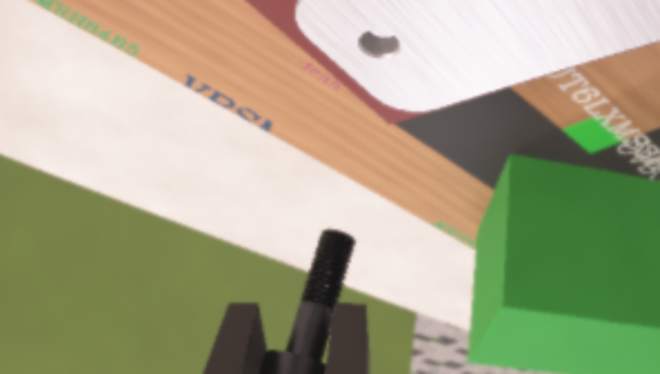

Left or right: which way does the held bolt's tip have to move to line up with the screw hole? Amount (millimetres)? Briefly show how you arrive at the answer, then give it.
Leading end at [338, 236], screw hole at [379, 44]
Gap along the axis ≈ 52.3 mm
Pushed straight in, it lands at [370, 46]
Its miss has a component of 8.5 px left
Scale that way ≈ 4.12 px/mm
Offset = 8.5 / 4.12 = 2.1 mm
Answer: Right, 2.1 mm
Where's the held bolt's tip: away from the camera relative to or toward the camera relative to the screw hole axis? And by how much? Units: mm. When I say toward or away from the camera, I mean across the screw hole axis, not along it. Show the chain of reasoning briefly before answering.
Leading end at [338, 236], screw hole at [379, 44]
Gap along the axis ≈ 52.3 mm
Pushed straight in, it lands at [370, 46]
Its miss has a component of 2.8 px away from the camera
Scale that way ≈ 2.66 px/mm
Offset = 2.8 / 2.66 = 1.1 mm
Answer: Away, 1.1 mm
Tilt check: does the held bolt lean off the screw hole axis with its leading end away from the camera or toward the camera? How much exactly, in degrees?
Toward, 6°
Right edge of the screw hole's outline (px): [398, 47]
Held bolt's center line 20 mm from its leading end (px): [312, 326]
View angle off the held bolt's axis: 70°
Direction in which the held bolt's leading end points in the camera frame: [0.23, -0.92, 0.33]
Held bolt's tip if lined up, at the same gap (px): [349, 235]
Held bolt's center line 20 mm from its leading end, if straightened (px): [325, 326]
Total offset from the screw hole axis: 2.3 mm
